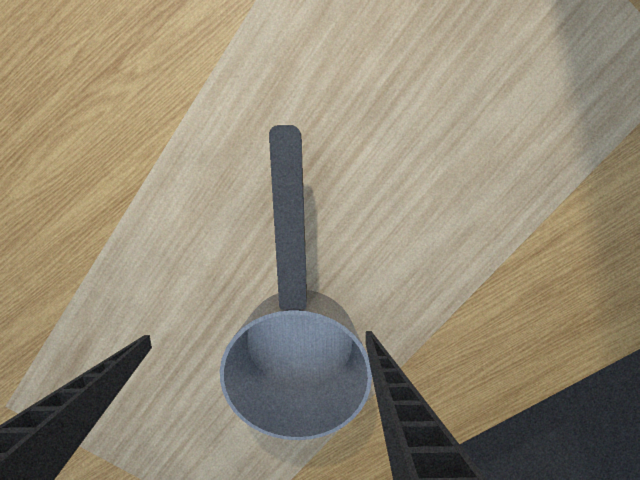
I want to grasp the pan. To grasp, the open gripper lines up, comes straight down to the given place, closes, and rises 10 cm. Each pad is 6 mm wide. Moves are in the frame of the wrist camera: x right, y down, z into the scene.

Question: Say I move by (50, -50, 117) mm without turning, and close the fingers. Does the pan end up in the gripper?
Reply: No.

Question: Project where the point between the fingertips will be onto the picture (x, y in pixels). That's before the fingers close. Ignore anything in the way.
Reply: (351, 228)

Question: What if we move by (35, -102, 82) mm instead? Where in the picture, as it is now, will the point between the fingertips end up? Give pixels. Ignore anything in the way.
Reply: (334, 148)

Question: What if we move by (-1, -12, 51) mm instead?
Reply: (273, 290)

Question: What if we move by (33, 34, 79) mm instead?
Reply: (331, 353)

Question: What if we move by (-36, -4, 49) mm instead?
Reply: (211, 304)

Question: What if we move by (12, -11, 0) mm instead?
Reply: (288, 313)

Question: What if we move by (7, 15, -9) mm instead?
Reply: (271, 385)

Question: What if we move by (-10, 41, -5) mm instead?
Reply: (229, 446)
